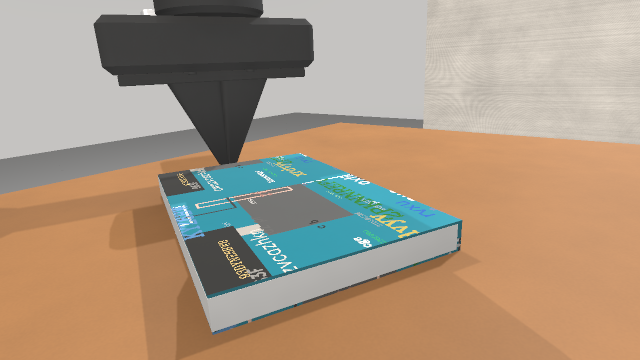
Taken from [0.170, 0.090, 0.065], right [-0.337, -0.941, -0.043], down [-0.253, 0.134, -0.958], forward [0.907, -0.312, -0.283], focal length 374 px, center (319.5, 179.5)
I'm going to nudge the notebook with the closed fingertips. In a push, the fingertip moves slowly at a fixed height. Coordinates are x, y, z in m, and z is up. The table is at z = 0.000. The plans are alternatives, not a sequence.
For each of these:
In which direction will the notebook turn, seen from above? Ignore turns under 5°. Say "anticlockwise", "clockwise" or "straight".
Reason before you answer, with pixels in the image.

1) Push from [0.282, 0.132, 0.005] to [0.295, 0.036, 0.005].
Center of mass: [275, 204]
Path: [55, 303] to [350, 226]
Looking along the push, its line passes 0.039 m right of the center of mass.
Pushing on the right turns it counterclockwise.
Answer: anticlockwise

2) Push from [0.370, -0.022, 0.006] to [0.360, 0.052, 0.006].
Center of mass: [275, 204]
Path: [385, 164] to [273, 185]
Looking along the push, its line passes 0.028 m right of the center of mass.
Pushing on the right turns it counterclockwise.
Answer: anticlockwise

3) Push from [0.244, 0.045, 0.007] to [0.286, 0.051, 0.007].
Center of mass: [275, 204]
Path: [395, 297] to [320, 238]
The line of the push goes through the center of mass.
That leaves almost no lever to turn it.
Answer: straight

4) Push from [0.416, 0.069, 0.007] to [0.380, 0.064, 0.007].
Center of mass: [275, 204]
Path: [228, 164] to [244, 176]
The line of the push goes through the center of mass.
That leaves almost no lever to turn it.
Answer: straight

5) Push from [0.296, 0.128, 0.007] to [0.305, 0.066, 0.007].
Center of mass: [275, 204]
Path: [82, 268] to [268, 225]
Looking along the push, its line passes 0.025 m right of the center of mass.
Pushing on the right turns it counterclockwise.
Answer: anticlockwise

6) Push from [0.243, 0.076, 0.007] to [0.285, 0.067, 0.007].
Center of mass: [275, 204]
Path: [284, 331] to [277, 247]
Looking along the push, its line passes 0.001 m left of the center of mass.
That leaves almost no lever to turn it.
Answer: straight
